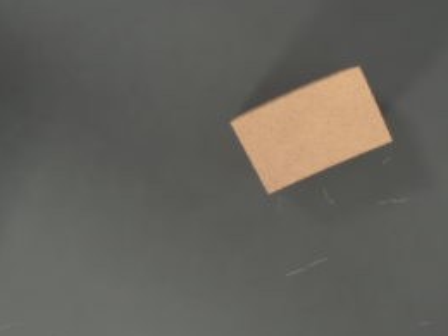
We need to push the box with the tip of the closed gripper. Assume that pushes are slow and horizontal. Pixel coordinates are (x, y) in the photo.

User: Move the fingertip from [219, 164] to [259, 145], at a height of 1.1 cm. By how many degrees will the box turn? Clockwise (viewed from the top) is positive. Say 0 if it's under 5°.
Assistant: 0
